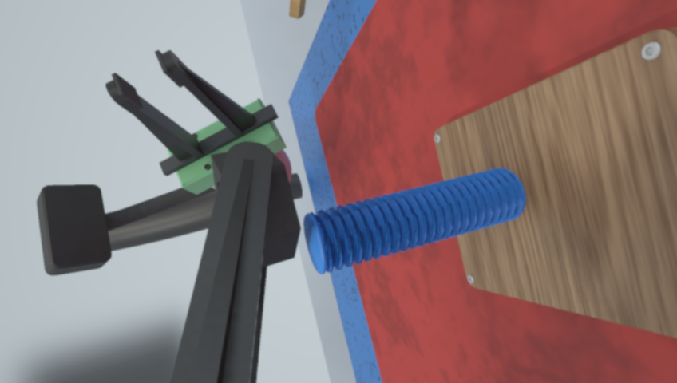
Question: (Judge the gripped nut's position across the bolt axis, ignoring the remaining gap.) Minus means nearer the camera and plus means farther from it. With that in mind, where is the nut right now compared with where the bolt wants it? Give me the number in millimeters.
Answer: +5.5 mm

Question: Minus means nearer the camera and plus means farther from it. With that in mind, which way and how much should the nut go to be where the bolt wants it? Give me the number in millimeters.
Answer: -5.5 mm

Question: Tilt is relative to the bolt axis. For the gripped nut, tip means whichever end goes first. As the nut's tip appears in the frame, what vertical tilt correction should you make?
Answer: Tip tilted down

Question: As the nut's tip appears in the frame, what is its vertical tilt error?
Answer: Tip tilted up

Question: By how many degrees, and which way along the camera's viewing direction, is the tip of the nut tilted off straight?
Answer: 4° away from the camera

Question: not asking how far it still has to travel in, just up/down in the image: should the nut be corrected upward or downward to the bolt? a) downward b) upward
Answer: a

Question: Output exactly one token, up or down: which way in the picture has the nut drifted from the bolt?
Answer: up

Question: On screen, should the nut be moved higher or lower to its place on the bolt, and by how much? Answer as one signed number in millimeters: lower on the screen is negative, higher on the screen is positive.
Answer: -18.5 mm
